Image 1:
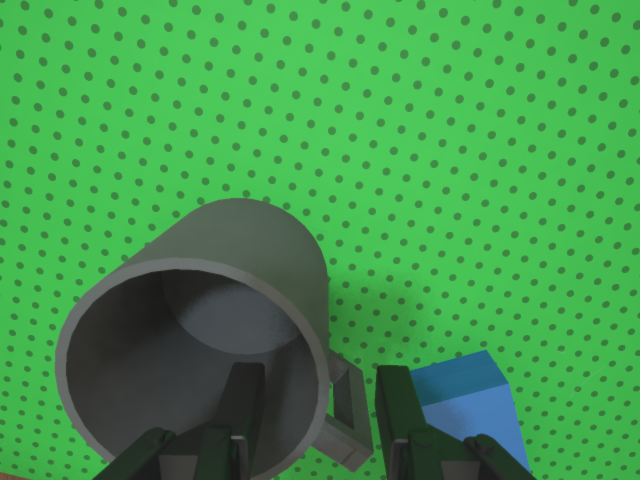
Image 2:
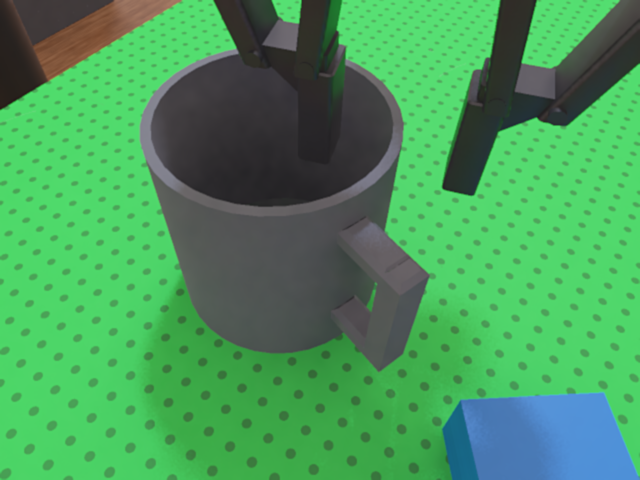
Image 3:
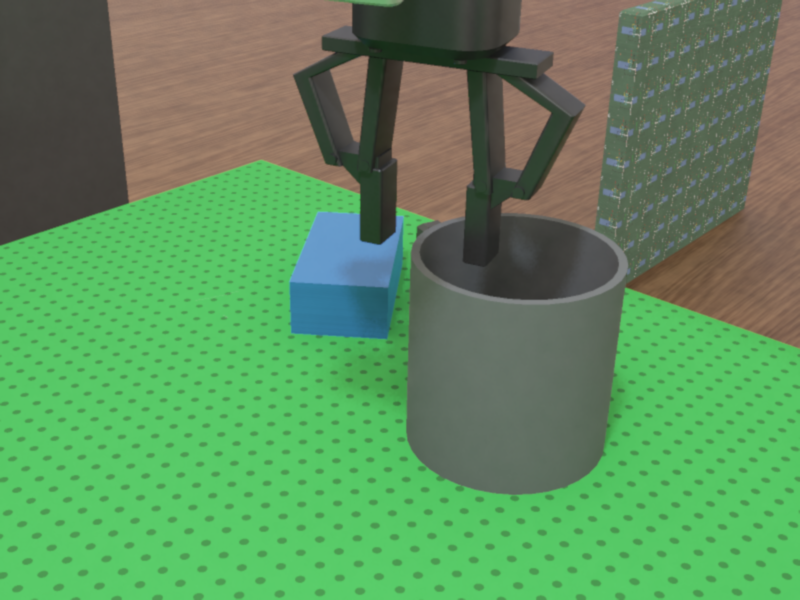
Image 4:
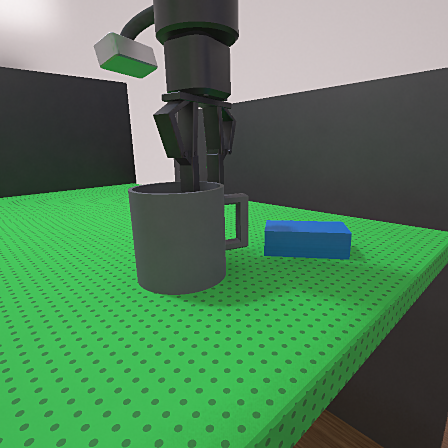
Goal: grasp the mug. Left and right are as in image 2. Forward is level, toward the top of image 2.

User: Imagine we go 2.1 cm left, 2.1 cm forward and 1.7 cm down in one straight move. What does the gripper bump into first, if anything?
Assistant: The mug
